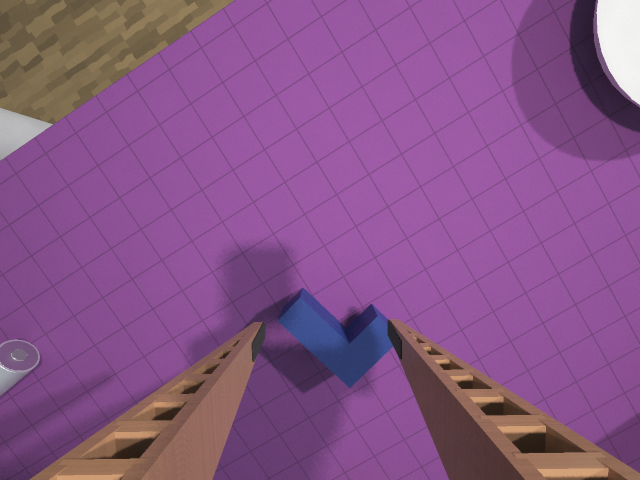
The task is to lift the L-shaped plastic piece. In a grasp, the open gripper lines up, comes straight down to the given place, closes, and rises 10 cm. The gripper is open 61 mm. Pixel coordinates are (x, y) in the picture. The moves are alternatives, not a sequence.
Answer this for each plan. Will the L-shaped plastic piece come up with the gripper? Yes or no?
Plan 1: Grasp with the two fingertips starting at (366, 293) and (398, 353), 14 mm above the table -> Yes
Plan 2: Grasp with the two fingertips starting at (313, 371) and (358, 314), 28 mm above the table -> Yes
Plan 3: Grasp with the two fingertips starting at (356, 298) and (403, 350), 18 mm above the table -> Yes
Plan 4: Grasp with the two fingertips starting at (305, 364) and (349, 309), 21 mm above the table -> Yes
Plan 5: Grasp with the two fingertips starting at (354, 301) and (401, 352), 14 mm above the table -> Yes
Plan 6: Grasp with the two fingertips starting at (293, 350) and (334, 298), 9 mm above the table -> Yes
